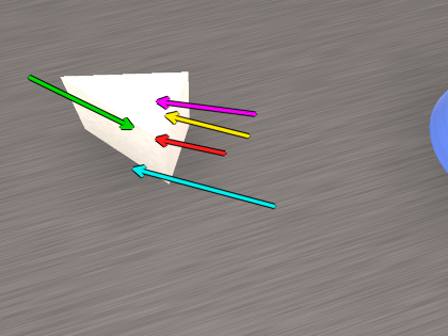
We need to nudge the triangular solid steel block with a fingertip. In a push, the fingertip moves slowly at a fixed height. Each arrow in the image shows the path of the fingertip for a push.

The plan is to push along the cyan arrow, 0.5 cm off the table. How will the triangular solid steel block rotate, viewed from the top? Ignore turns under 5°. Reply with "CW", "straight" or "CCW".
CW
